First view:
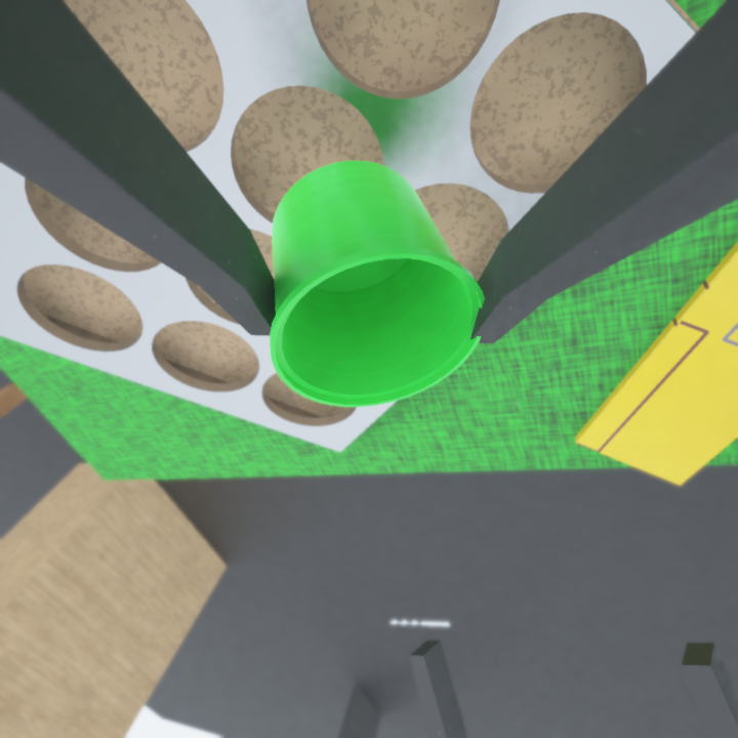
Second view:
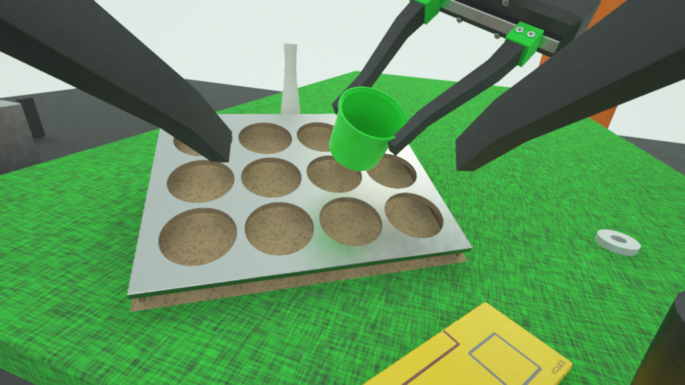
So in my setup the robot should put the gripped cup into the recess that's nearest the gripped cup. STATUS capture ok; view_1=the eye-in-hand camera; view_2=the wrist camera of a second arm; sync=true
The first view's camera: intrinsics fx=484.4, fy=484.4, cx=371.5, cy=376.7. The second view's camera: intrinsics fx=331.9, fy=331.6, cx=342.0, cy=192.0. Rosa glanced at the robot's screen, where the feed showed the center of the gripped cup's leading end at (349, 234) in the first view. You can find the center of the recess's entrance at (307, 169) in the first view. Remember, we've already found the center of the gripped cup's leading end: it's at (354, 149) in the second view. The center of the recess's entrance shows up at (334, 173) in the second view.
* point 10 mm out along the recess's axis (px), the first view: (304, 185)
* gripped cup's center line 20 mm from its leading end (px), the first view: (364, 284)
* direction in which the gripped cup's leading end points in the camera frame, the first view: [-0.21, -0.78, 0.59]
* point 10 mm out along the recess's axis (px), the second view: (336, 163)
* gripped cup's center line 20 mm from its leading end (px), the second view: (363, 131)
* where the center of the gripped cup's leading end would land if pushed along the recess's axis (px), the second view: (347, 182)
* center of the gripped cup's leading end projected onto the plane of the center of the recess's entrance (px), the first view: (355, 170)

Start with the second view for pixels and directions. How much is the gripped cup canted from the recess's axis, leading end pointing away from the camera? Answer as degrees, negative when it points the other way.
+11

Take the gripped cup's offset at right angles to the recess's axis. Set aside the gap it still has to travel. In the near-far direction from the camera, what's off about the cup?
It's too near the camera.

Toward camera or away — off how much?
9 mm toward the camera.

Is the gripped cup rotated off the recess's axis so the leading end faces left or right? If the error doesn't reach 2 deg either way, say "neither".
left

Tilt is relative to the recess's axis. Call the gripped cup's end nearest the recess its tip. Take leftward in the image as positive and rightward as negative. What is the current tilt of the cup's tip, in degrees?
9°

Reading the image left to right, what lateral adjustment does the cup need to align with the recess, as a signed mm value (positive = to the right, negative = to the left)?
-12 mm

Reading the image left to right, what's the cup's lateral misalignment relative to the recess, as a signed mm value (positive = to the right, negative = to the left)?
+12 mm
